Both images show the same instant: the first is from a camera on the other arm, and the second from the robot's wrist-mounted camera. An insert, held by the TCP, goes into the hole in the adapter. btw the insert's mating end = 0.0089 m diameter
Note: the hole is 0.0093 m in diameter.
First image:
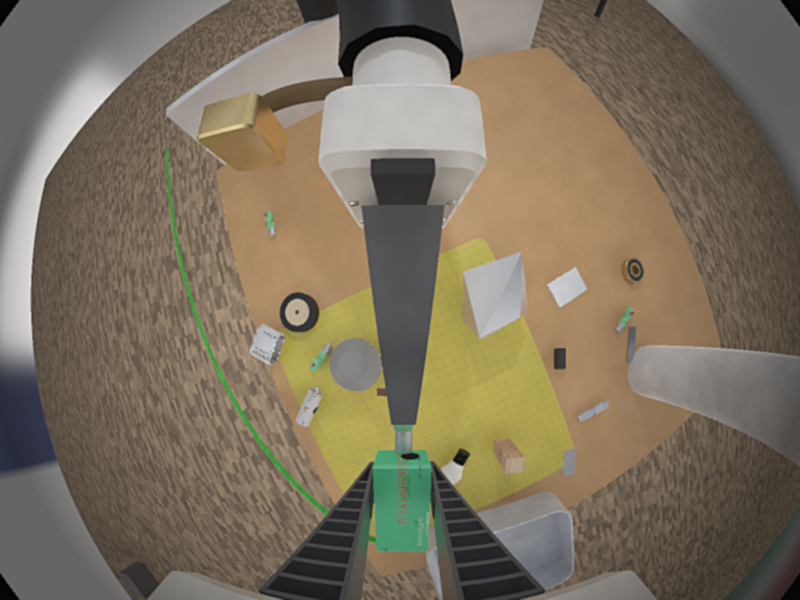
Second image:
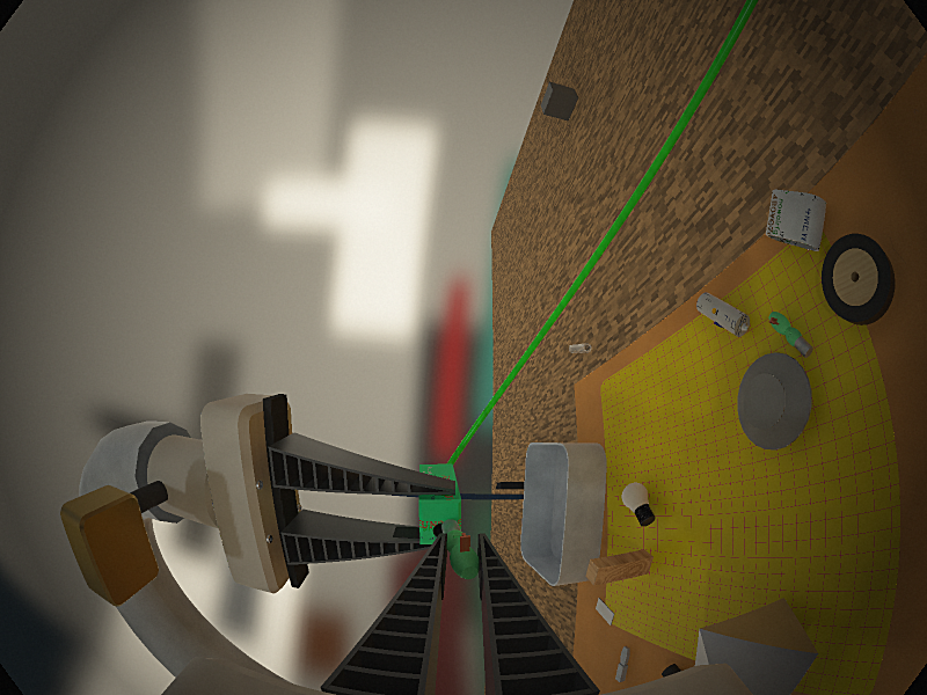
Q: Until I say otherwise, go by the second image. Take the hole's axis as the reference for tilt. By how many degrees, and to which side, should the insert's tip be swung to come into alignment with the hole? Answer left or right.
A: 7 degrees, right

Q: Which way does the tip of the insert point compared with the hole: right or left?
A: Left

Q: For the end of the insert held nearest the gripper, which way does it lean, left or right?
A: right

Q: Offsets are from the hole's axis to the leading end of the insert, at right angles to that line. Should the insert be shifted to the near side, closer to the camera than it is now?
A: No

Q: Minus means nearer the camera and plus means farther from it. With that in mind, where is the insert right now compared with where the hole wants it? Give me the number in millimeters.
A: -3.0 mm

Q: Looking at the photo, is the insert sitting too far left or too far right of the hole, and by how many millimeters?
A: Too far right, 4.1 mm

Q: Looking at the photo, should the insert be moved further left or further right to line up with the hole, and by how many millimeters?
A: Further left, 4.1 mm
